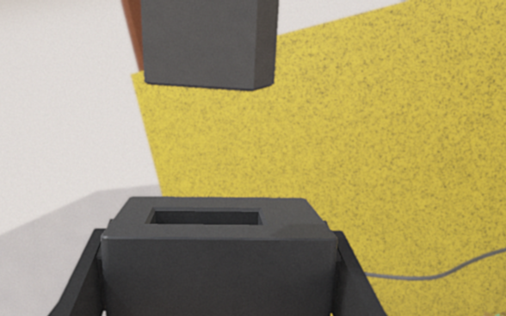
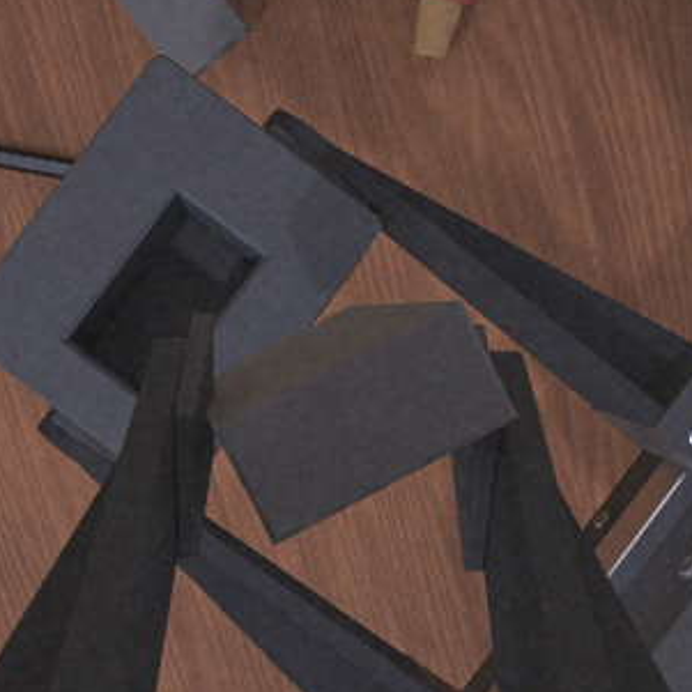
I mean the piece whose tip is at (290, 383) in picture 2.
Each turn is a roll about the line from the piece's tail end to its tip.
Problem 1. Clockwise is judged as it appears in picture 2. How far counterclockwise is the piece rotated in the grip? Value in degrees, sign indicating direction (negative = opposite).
29
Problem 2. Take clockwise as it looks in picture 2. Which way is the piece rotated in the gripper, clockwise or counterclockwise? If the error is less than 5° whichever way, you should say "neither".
Counterclockwise
